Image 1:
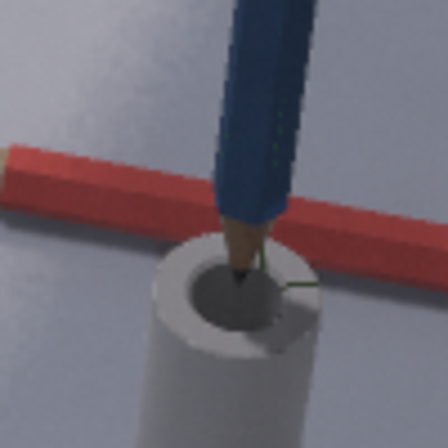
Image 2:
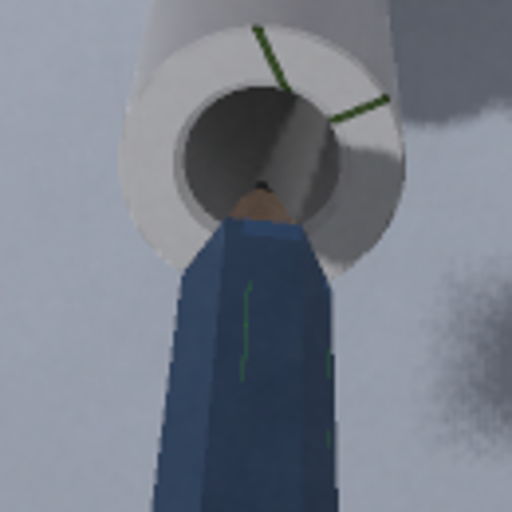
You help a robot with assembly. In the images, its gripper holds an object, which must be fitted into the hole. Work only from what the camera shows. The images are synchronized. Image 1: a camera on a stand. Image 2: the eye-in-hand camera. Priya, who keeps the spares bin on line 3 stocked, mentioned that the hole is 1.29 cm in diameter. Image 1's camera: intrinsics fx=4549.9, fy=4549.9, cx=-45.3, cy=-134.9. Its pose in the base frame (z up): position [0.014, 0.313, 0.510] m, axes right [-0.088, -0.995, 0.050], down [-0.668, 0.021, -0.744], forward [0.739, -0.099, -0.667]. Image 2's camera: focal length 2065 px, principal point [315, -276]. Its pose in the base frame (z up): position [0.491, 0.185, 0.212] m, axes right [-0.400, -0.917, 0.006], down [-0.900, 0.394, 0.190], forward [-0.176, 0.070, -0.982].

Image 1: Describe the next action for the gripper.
It's lined up and straight, so push it straight in.
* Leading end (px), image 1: [238, 282]
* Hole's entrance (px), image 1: [237, 293]
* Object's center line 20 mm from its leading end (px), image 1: [252, 179]
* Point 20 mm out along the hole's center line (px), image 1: [251, 191]
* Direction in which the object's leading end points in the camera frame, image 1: [-0.05, 0.74, 0.67]
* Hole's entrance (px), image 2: [262, 164]
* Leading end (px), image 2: [261, 187]
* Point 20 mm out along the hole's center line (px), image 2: [256, 276]
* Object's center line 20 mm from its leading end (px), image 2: [255, 303]
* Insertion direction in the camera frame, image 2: [-0.01, -0.19, 0.98]
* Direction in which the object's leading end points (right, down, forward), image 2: [-0.01, -0.19, 0.98]
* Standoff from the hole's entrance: 2.9 mm
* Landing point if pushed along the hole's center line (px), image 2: [262, 172]
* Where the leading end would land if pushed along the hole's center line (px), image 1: [236, 296]
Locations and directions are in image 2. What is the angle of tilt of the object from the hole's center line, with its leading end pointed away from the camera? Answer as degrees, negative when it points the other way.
0
